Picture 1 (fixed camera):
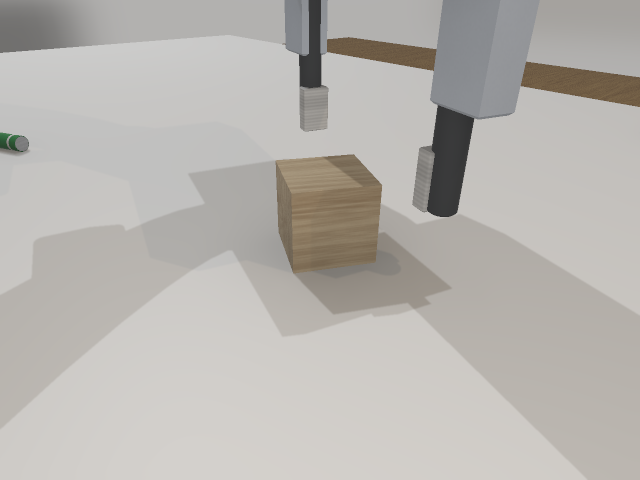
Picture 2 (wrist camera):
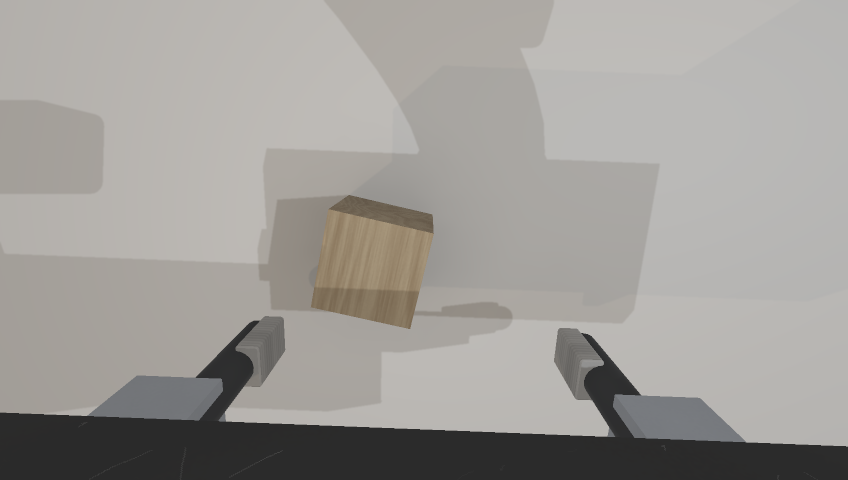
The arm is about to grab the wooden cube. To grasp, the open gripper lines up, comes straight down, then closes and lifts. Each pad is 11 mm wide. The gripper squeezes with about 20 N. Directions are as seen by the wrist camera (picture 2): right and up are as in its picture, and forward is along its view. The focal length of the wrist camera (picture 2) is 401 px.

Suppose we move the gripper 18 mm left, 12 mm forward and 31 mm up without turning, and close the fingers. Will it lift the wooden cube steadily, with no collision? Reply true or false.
true
